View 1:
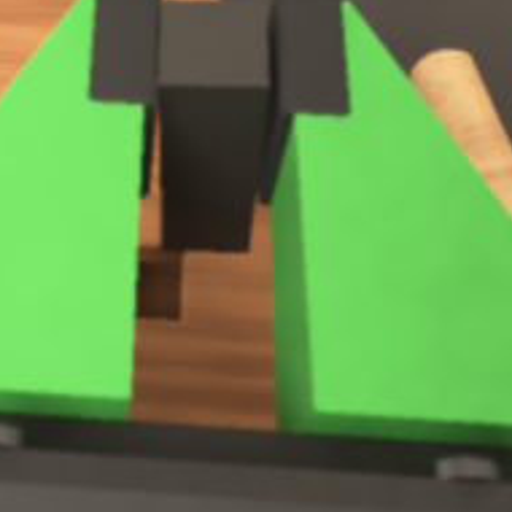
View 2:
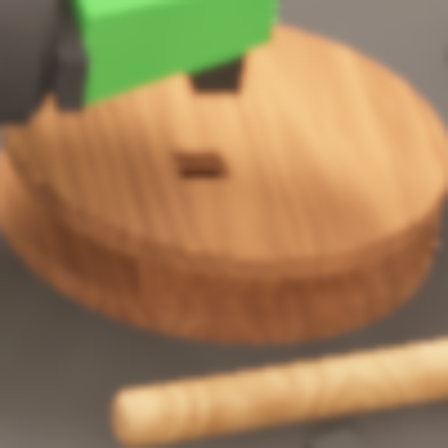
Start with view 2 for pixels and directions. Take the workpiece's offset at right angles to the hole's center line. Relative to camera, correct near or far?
Far
